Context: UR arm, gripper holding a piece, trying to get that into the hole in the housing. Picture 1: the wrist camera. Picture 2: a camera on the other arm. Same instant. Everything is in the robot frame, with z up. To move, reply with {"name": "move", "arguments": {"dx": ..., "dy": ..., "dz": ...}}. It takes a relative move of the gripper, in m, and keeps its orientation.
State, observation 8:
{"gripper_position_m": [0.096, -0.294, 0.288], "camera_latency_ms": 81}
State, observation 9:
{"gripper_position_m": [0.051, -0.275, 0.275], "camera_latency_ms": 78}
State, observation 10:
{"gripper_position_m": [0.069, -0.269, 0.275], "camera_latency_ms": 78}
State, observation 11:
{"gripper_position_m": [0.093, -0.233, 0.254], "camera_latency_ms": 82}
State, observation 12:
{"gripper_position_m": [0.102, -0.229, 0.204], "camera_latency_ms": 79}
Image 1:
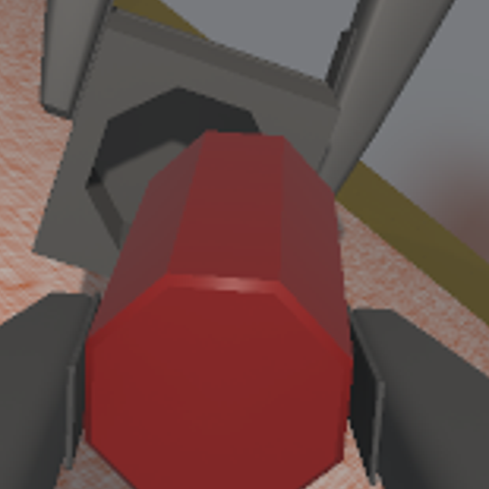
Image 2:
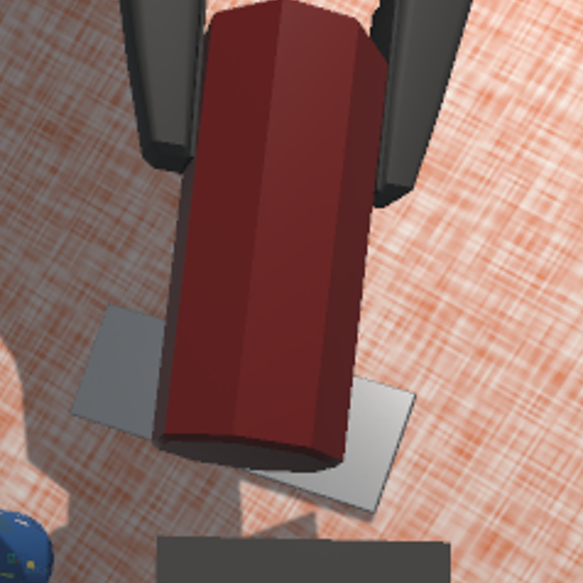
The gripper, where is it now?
[0.102, -0.229, 0.204]

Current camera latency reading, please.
79 ms

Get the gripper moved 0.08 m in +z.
{"name": "move", "arguments": {"dx": 0.000, "dy": 0.000, "dz": 0.080}}
